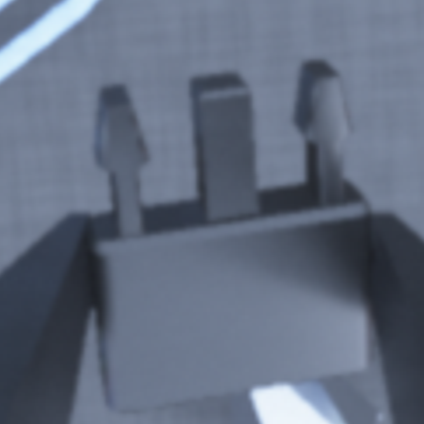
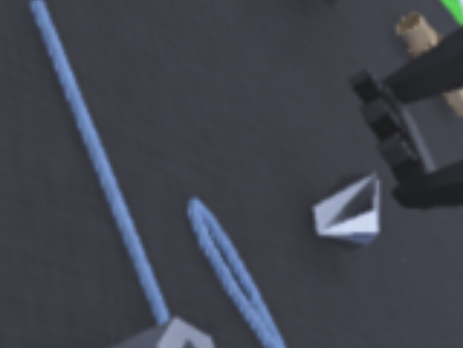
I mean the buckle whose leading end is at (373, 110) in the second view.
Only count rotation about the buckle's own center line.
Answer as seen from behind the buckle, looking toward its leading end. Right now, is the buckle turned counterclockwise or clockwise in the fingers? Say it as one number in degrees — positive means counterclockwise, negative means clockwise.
-12
